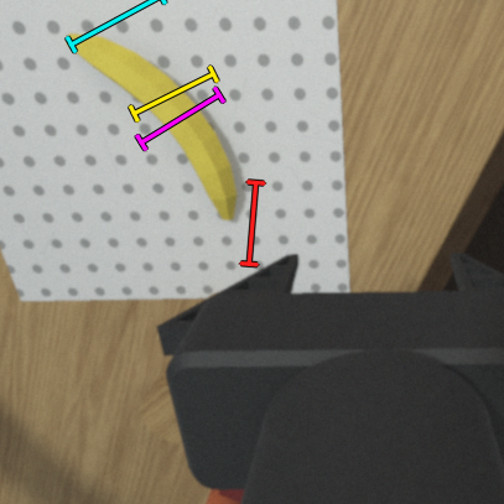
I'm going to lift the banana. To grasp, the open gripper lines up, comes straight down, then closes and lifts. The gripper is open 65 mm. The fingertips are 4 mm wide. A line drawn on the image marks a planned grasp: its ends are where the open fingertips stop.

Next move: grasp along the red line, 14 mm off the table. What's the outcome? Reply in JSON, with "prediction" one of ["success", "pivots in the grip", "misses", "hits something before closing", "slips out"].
{"prediction": "misses"}
